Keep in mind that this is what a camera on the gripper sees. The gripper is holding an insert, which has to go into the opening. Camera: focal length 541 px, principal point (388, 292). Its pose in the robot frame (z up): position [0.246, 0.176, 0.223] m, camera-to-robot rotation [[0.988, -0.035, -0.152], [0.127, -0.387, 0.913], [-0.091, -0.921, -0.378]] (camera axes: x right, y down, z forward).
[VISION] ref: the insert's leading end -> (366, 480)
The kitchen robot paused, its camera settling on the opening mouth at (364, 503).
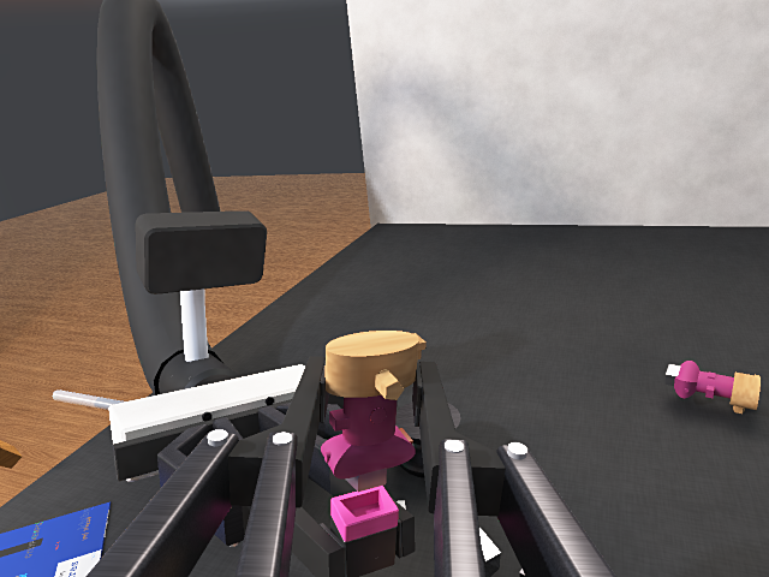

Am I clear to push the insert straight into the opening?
Yes. It's lined up and straight, so slide it straight in.
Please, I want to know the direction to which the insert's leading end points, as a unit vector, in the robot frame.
[-0.14, -0.06, -0.99]
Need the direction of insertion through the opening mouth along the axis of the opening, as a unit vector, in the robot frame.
[-0.14, -0.06, -0.99]
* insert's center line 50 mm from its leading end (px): (373, 344)
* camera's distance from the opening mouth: 19.7 cm
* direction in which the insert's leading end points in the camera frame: [-0.06, 0.94, 0.34]
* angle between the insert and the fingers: 90°
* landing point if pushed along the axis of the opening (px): (365, 503)
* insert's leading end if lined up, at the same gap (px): (365, 480)
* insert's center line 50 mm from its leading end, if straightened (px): (373, 344)
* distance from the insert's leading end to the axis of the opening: 0.3 mm
